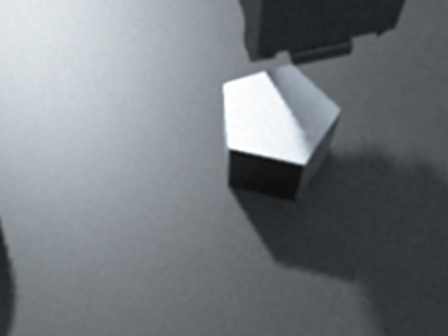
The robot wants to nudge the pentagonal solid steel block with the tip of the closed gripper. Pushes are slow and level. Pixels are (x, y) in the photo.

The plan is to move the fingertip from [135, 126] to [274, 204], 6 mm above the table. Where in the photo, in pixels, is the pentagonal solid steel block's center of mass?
[274, 134]

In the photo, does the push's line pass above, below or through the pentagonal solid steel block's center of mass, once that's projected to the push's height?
Below it

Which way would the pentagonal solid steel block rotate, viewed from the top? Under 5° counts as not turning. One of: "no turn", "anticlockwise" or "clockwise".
anticlockwise
